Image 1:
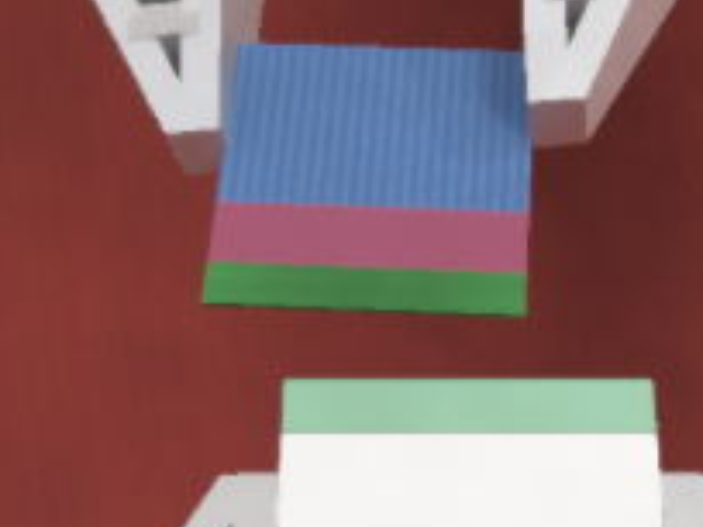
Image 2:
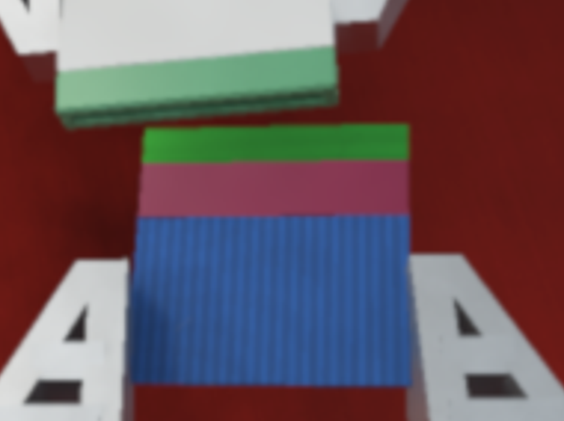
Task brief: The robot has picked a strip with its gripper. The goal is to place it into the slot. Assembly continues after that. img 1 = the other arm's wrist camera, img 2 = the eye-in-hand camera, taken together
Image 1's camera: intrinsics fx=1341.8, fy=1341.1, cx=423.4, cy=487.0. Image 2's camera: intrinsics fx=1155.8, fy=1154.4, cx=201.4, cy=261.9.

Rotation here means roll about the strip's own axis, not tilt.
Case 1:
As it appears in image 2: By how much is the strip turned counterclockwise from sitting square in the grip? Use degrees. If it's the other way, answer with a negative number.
6
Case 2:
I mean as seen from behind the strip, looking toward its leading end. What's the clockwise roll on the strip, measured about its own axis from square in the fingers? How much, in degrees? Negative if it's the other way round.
-6
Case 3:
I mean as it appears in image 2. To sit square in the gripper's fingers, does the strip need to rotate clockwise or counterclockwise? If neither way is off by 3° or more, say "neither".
Clockwise
